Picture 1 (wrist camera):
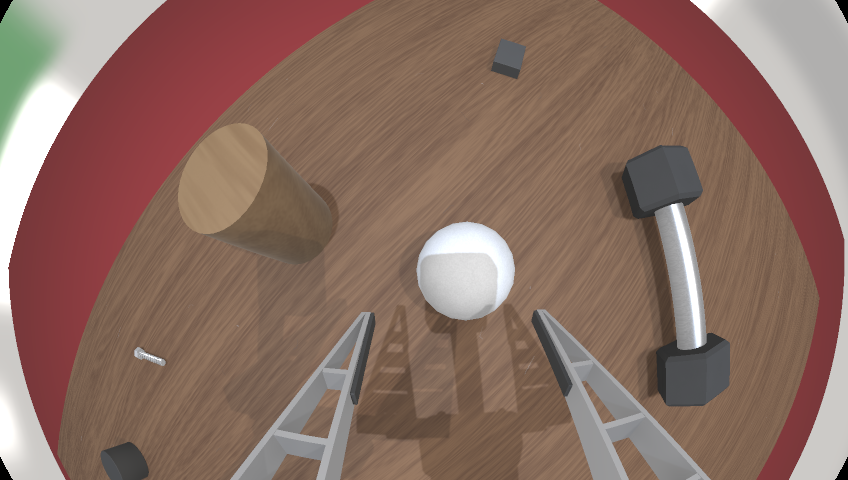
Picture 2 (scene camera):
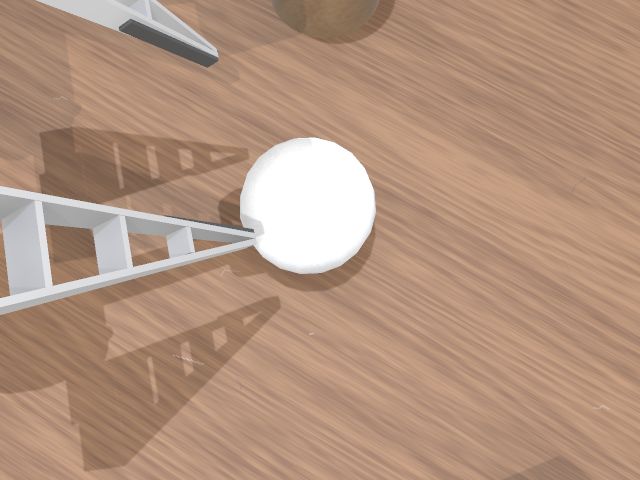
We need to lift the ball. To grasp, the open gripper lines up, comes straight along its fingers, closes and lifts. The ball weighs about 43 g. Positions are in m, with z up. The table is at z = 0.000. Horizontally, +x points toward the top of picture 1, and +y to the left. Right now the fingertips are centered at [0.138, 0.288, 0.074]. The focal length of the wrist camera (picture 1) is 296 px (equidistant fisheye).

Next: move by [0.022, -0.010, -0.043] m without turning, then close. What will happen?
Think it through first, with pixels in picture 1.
Open fingertips: [409, 271] and [520, 270]
Their height above the table: 0.031 m
Way in: clear.
The fingers overlap it by 0.021 m from their tips.
Width at the pads: 0.049 m
Once gripped, the pads press on it about 15° from head-on.
Weight: about 43 g
Center of mass: [465, 270]
The pads can hold that.
Answer: It's held firmly, and lifts cleanly.

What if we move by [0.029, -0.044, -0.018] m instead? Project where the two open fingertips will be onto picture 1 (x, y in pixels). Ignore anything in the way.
[484, 247] and [598, 246]

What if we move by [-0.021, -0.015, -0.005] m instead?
[417, 372] and [562, 364]

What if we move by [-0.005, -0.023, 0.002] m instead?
[438, 331] and [587, 323]

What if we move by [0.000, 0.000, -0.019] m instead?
[382, 315] and [517, 314]

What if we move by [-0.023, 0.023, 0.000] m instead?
[315, 374] and [471, 380]

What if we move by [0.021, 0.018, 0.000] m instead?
[329, 261] and [484, 261]

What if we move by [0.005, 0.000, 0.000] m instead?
[375, 304] and [531, 302]

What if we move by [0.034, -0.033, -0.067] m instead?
[451, 255] and [542, 254]
